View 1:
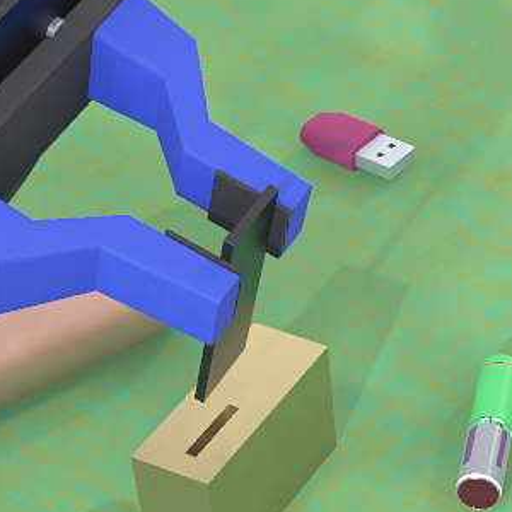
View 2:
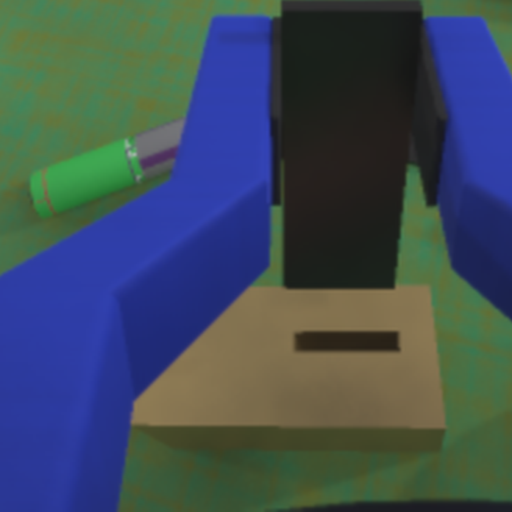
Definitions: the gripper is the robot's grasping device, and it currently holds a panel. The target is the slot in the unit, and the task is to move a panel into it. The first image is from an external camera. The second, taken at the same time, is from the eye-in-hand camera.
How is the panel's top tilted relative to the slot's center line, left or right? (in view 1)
right
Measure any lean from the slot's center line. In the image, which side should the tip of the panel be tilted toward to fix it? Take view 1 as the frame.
Right
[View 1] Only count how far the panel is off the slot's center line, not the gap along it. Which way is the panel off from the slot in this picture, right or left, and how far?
Right, 3.3 mm
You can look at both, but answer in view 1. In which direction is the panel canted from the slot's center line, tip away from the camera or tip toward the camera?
away
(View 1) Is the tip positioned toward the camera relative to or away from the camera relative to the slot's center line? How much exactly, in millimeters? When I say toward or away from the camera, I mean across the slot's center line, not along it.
toward, 2.6 mm
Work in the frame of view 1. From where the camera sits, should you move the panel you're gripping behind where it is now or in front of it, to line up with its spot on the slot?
Behind
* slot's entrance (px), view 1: [212, 430]
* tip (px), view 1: [219, 373]
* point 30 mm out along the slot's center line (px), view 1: [196, 323]
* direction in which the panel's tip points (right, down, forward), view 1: [-0.23, 0.52, 0.82]
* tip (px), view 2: [338, 282]
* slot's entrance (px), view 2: [346, 341]
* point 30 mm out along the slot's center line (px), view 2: [333, 292]
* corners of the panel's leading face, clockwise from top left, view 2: [282, 275], [392, 276], [394, 290], [282, 289]
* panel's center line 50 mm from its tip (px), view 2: [350, 29]
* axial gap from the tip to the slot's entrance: 18.0 mm
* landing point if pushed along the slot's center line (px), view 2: [345, 312]
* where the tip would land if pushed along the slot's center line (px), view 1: [228, 436]
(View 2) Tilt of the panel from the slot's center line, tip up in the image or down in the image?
down
